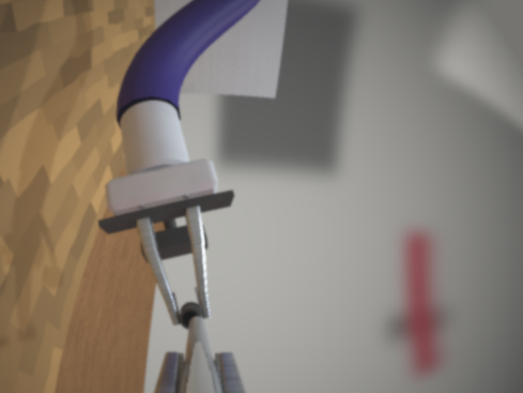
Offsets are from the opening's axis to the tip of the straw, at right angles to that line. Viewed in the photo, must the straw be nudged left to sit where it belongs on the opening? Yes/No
Yes
